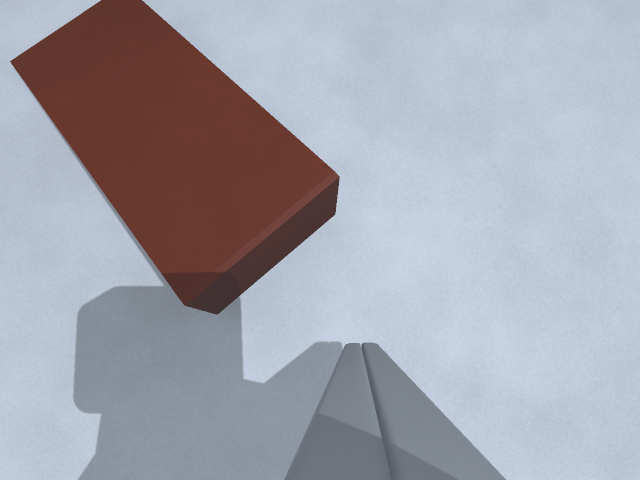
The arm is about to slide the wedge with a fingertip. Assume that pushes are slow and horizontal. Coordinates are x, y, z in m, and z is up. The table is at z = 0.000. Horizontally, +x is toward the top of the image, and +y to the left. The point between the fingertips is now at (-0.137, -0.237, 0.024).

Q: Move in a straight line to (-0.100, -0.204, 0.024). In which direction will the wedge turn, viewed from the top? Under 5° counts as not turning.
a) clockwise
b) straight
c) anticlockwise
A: b

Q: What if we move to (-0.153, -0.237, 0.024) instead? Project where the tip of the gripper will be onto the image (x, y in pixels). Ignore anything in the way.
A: (362, 419)

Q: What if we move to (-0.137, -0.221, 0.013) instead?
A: (299, 348)
